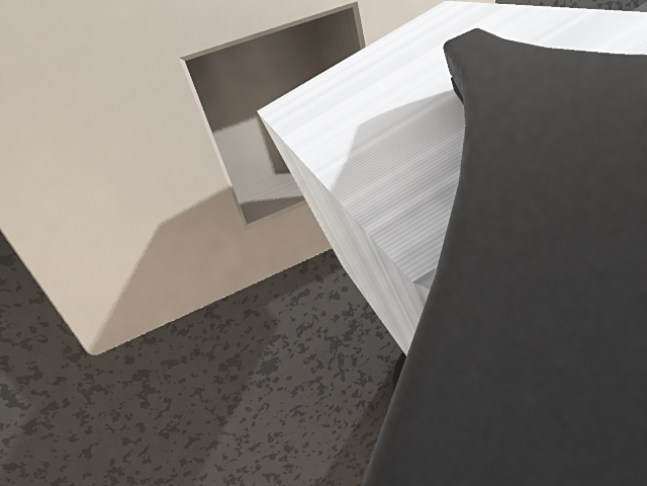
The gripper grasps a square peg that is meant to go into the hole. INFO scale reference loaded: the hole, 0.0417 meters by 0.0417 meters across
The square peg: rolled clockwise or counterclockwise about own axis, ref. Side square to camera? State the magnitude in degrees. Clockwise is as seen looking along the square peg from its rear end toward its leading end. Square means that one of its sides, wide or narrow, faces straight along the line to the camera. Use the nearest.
Clockwise, 30 degrees
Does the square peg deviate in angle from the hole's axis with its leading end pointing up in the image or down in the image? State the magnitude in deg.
Up, 5 degrees
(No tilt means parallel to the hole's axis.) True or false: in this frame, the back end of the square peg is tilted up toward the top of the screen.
False
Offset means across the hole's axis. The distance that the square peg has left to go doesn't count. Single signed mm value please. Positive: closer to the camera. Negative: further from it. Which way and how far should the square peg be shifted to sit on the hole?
10.5
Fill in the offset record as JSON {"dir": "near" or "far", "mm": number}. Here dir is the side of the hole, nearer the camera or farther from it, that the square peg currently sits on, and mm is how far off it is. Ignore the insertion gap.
{"dir": "far", "mm": 10.5}
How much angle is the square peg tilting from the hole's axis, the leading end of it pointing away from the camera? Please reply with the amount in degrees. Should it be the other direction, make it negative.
+2
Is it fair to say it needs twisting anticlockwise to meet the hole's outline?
No
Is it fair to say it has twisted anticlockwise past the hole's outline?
Yes
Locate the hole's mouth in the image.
(298,121)
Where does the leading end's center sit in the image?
(385,146)
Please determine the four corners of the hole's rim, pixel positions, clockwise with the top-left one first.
(185,61), (354,6), (384,168), (248,225)
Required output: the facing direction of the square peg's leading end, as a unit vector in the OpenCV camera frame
[-0.33, -0.47, 0.82]
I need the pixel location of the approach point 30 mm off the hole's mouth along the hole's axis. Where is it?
(352,149)
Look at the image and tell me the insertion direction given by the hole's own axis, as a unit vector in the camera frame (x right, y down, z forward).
[-0.39, -0.40, 0.83]
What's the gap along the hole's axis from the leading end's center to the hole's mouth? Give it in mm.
24.1 mm
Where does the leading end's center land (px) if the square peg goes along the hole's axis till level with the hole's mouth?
(338,125)
